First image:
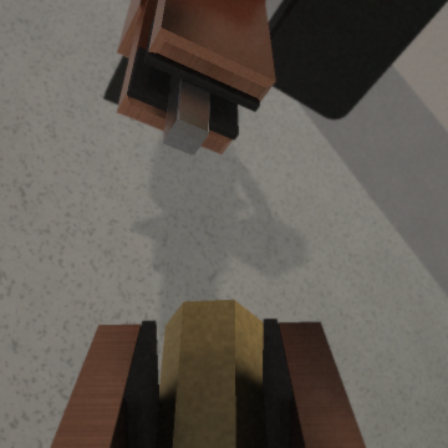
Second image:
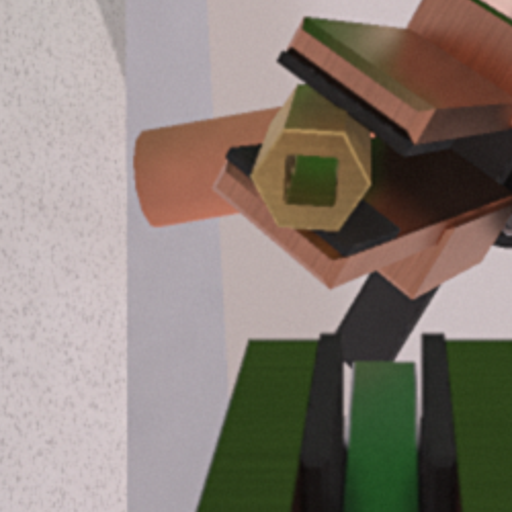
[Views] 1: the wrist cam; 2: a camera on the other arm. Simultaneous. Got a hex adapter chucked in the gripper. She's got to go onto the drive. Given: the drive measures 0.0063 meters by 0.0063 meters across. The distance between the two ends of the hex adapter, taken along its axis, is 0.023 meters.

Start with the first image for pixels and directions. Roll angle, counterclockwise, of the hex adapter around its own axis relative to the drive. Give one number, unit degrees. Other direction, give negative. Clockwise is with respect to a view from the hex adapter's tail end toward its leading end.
4
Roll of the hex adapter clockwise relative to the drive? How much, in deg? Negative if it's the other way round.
-4
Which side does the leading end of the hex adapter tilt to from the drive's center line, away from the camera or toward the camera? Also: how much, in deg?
1° toward
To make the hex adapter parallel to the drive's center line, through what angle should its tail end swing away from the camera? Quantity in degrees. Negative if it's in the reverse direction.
-1
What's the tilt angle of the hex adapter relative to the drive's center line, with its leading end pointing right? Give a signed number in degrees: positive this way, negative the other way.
1
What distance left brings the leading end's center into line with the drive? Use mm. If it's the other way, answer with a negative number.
5.9
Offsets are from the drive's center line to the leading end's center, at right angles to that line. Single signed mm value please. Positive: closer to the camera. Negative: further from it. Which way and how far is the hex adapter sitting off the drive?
-13.5
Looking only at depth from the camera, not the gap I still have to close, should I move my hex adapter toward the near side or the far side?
Toward the near side.
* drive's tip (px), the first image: (185, 137)
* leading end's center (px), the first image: (213, 322)
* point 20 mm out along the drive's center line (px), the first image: (179, 224)
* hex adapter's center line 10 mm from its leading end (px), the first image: (212, 387)
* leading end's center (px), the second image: (310, 181)
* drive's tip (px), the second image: (384, 390)
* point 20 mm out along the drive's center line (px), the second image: (386, 292)
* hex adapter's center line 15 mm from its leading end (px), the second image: (317, 143)
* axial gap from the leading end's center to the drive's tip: 27.9 mm
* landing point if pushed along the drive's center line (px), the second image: (283, 286)
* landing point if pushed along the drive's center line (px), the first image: (215, 192)
